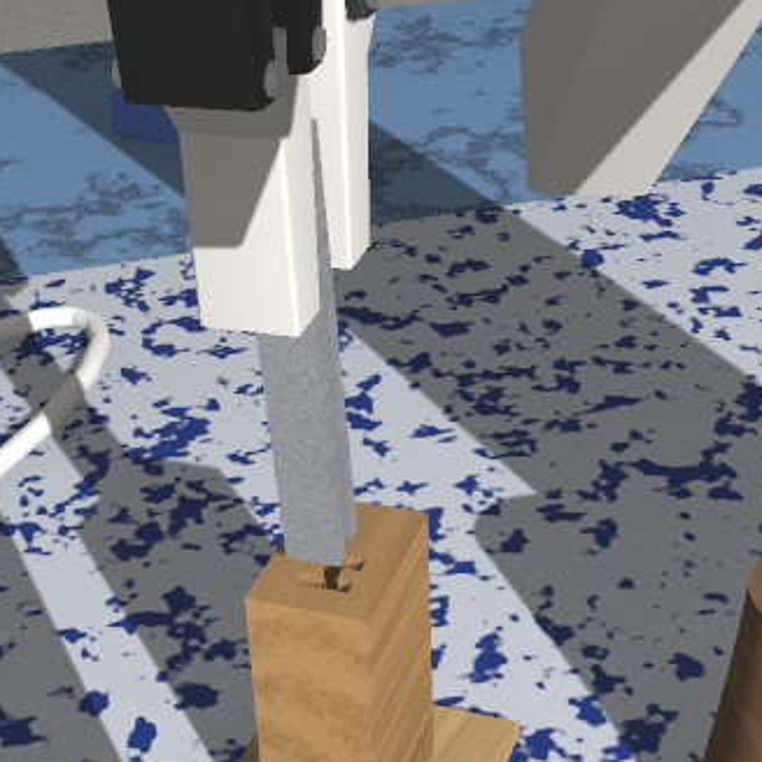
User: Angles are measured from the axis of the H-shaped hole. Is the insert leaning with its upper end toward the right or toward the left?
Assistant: Its upper end is leaning toward the left.
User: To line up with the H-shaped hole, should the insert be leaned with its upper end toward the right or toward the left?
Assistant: Its upper end should be leaned toward the right.
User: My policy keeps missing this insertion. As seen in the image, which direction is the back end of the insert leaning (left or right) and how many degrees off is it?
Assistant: Left, 2.2 degrees
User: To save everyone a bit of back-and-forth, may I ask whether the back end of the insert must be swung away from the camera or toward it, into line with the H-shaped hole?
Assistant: Away
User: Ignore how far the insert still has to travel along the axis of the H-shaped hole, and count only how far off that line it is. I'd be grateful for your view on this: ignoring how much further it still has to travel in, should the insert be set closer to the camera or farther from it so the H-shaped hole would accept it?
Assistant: closer
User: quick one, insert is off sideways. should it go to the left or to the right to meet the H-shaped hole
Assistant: to the right
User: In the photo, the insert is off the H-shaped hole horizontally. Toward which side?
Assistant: The left side
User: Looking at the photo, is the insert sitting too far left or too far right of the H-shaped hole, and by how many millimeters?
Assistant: Too far left, 1.1 mm
